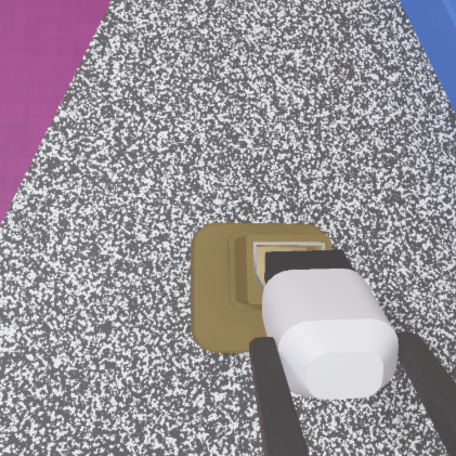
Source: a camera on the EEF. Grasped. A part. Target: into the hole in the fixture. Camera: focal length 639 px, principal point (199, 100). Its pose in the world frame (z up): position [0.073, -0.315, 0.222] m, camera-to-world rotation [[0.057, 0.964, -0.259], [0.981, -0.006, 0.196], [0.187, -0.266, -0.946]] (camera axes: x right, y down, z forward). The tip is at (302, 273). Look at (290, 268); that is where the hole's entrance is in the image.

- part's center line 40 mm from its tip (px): (341, 367)
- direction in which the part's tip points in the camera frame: [-0.06, -0.25, 0.97]
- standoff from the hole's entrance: 21.2 mm
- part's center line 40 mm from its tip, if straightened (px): (364, 271)
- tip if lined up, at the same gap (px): (314, 267)
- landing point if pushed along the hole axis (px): (279, 274)

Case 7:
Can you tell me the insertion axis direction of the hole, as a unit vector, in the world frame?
[0.00, 0.00, -1.00]

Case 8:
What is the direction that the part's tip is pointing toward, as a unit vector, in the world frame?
[-0.49, 0.13, -0.86]

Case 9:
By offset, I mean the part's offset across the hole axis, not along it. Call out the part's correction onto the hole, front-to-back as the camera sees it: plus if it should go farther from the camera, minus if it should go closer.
+3.7 mm

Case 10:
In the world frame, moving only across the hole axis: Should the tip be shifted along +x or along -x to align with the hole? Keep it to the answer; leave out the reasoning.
-x

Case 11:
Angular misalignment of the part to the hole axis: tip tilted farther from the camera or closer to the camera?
farther

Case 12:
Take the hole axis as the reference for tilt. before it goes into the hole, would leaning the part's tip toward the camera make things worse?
no

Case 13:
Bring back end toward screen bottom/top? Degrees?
Toward screen top, 30°

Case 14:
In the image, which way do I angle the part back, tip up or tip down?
Tip down

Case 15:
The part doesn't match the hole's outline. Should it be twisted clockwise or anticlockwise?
clockwise

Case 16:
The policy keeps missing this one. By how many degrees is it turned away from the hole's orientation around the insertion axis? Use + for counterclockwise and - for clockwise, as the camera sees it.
3°

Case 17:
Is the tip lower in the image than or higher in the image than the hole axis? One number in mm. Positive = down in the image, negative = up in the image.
1.5
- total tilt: 31°
